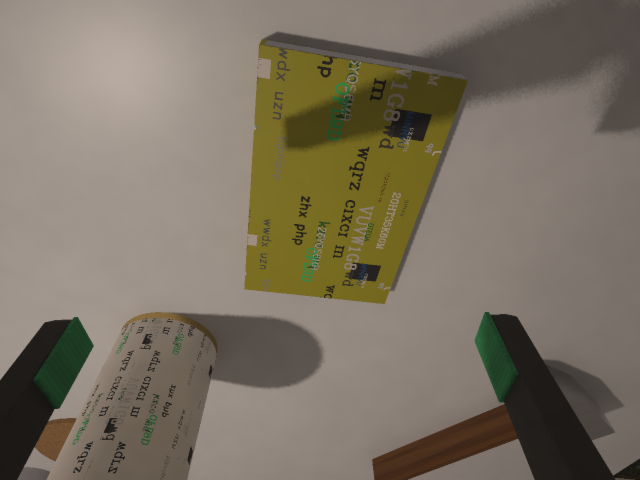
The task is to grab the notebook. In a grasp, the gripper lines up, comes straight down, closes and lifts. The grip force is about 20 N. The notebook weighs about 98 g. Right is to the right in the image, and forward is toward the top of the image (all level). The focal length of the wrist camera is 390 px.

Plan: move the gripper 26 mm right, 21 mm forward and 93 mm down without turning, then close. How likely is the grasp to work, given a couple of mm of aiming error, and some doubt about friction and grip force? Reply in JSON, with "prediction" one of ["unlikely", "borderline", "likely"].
{"prediction": "borderline"}

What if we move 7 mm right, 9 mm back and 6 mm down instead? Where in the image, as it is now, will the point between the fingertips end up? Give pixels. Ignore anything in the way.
[310, 333]

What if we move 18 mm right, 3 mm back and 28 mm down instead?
[344, 268]

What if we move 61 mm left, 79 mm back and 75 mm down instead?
[188, 316]

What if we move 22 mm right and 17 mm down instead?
[359, 284]
